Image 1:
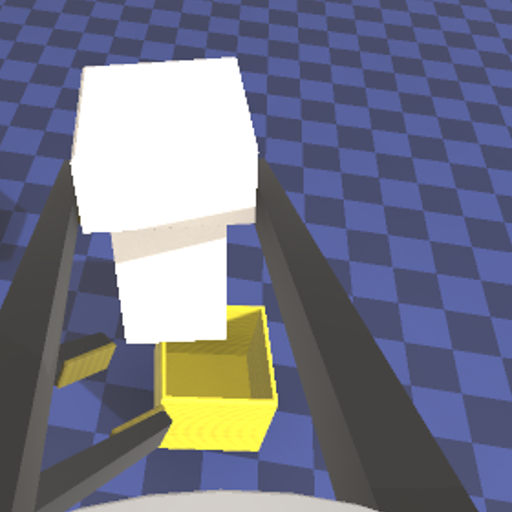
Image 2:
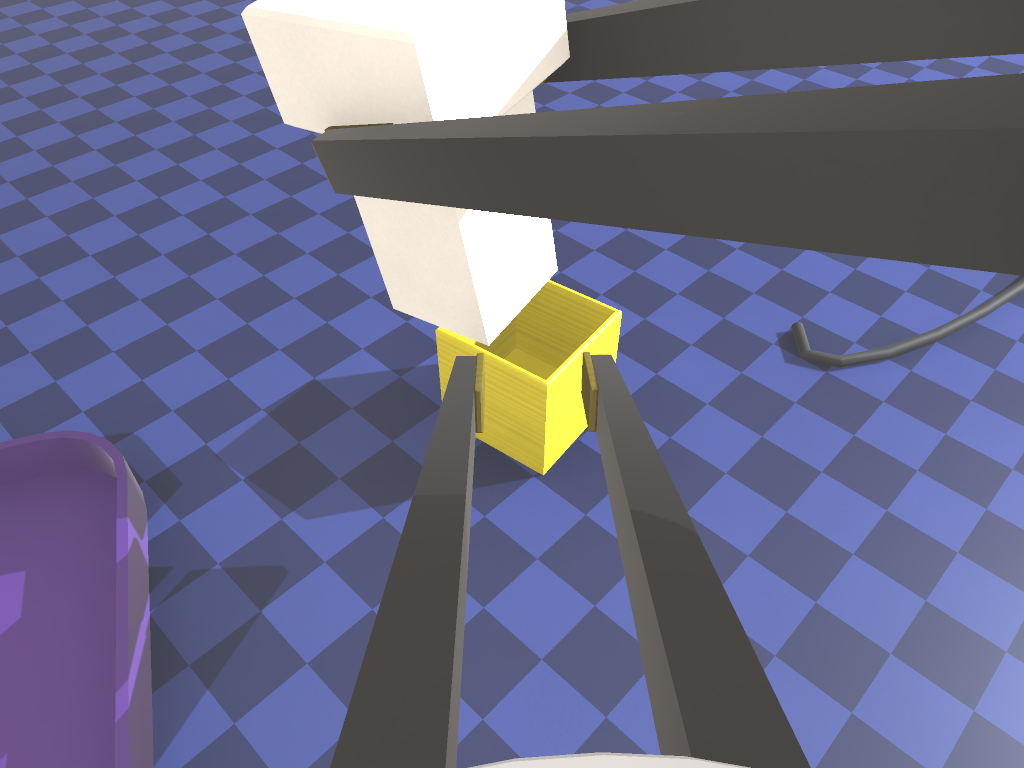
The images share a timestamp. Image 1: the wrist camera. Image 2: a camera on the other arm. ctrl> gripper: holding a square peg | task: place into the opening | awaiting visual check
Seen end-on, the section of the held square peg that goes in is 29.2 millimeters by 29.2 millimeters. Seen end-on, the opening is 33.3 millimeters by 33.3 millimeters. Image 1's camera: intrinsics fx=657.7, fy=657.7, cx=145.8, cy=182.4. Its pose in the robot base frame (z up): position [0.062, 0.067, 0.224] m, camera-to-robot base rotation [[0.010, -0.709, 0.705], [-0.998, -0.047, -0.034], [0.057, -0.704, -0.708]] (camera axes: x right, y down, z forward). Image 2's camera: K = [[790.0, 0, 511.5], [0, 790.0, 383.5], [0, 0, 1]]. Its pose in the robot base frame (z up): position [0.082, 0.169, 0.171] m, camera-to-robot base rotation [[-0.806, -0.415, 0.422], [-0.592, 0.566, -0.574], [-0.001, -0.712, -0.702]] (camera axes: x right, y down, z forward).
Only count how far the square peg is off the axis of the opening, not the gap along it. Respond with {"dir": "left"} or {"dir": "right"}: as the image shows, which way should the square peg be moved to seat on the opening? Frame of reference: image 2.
{"dir": "right"}
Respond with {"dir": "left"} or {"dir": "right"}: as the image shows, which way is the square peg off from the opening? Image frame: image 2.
{"dir": "left"}
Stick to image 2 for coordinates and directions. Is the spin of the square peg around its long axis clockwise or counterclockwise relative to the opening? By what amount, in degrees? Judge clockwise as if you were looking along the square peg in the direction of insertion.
1° counterclockwise
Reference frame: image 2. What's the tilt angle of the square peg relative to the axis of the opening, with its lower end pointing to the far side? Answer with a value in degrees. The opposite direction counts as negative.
3
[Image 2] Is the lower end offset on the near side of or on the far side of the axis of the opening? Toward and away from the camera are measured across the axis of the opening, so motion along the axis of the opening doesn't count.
near side
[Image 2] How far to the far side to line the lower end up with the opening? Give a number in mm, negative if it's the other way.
9
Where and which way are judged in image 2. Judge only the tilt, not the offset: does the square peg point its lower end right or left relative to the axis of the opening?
right
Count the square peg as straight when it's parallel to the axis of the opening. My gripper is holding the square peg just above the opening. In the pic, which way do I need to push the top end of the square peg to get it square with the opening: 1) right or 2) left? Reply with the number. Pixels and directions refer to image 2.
1
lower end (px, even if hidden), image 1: x=173, y=305
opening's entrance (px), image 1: x=216, y=349
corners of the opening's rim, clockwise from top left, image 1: x=164, y=304, x=261, y=308, x=273, y=400, x=165, y=396
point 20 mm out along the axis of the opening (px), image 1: x=225, y=315
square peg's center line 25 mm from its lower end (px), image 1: x=170, y=249
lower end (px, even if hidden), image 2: x=476, y=293
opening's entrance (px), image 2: x=530, y=319
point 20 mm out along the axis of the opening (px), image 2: x=531, y=258
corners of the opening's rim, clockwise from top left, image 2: x=442, y=328, x=516, y=267, x=615, y=311, x=545, y=380
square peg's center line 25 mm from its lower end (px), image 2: x=456, y=208
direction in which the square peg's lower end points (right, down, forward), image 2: [0.15, 0.67, 0.73]
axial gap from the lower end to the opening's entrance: 16 mm
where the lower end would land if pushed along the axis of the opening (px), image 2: x=478, y=341
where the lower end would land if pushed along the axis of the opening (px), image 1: x=169, y=333
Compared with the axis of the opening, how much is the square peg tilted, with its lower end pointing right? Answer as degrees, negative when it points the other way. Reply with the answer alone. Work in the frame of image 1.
8
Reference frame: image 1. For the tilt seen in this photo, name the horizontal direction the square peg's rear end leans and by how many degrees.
Left, 8°
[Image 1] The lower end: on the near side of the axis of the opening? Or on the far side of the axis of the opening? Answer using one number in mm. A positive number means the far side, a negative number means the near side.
2
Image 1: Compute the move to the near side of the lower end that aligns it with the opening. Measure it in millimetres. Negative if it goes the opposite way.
2
